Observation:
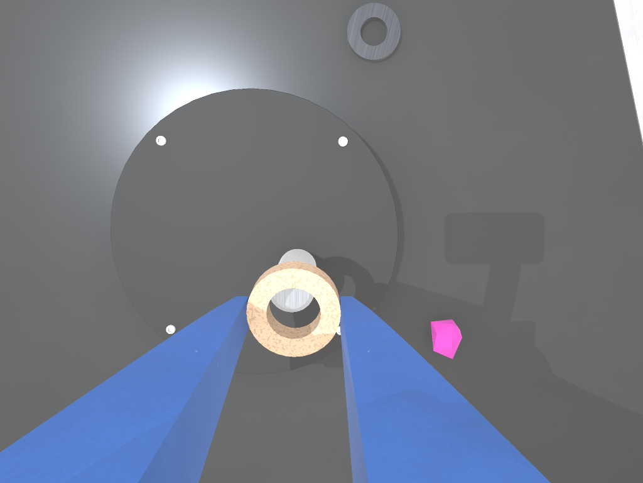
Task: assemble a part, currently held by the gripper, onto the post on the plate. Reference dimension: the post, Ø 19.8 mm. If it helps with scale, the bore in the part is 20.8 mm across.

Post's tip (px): [291, 291]
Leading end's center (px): [295, 304]
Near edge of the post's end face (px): [295, 273]
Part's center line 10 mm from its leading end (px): [293, 313]
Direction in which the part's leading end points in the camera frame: [0.00, -0.23, 0.97]
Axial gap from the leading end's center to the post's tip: 7.7 mm
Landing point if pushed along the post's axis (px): [296, 298]
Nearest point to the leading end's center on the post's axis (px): [289, 296]
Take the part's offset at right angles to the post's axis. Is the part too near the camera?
No
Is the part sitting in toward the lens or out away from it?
out
